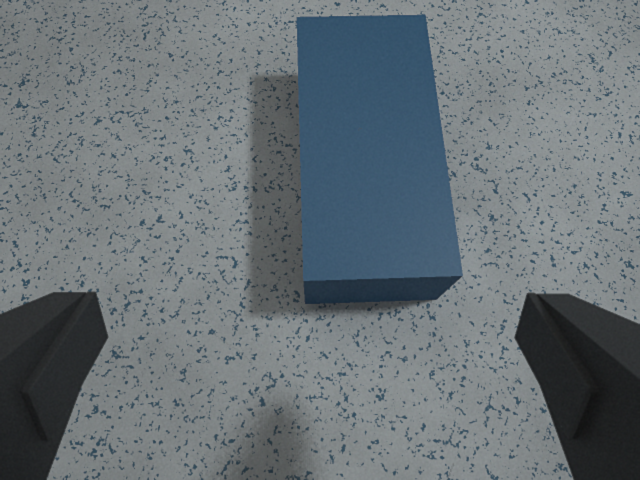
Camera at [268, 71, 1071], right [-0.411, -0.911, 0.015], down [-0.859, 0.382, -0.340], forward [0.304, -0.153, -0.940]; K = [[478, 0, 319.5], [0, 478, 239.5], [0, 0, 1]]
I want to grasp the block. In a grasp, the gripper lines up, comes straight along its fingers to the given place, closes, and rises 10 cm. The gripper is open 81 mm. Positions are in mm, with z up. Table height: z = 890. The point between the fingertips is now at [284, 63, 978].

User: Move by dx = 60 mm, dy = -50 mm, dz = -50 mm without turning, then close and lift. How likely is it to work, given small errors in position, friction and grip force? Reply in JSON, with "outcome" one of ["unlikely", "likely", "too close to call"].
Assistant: {"outcome": "too close to call"}

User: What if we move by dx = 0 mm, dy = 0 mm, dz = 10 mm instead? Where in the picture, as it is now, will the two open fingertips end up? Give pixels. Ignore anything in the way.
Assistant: [79, 302] and [542, 304]

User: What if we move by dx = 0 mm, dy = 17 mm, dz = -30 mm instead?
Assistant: [85, 365] and [413, 365]

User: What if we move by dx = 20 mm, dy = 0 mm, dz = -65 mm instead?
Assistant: [167, 296] and [408, 296]

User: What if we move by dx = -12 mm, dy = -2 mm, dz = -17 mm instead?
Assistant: [160, 372] and [524, 373]

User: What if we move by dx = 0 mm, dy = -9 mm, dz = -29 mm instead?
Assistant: [184, 322] and [502, 322]

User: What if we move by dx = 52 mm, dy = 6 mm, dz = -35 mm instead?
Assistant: [84, 183] and [360, 185]

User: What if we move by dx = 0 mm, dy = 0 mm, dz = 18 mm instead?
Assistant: [57, 292] and [564, 294]

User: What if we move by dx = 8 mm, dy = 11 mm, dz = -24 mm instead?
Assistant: [89, 319] and [423, 320]
